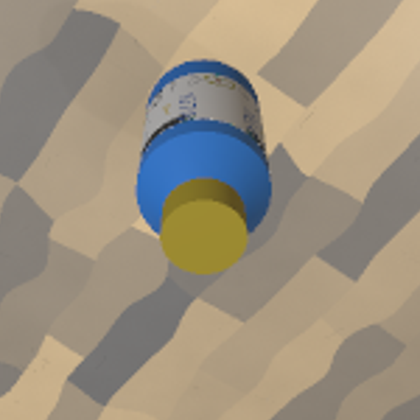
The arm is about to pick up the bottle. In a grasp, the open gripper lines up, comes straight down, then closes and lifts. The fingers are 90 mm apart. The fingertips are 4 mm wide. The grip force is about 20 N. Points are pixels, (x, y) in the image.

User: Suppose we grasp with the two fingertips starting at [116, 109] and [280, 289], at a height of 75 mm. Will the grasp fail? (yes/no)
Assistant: no
